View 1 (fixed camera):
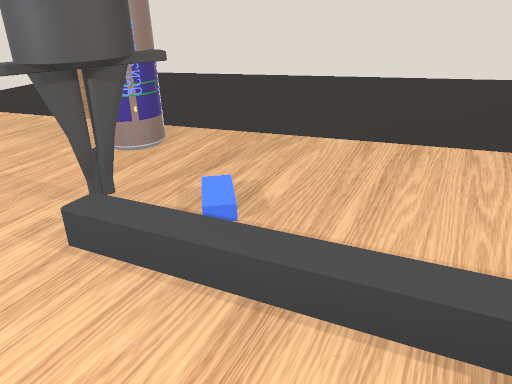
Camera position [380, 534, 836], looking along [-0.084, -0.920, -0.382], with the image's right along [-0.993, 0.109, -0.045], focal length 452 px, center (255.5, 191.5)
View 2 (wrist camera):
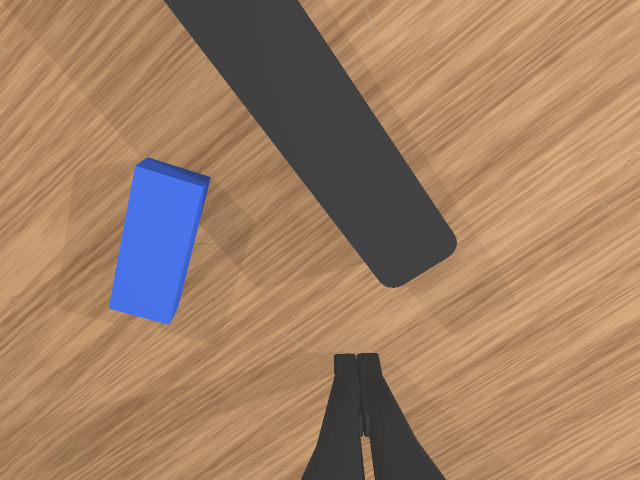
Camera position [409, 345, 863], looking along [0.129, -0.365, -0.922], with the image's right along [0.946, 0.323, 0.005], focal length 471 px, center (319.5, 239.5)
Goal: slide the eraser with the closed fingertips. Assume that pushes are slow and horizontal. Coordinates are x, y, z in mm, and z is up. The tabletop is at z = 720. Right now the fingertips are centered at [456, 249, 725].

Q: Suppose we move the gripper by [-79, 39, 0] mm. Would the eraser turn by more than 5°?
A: Yes.
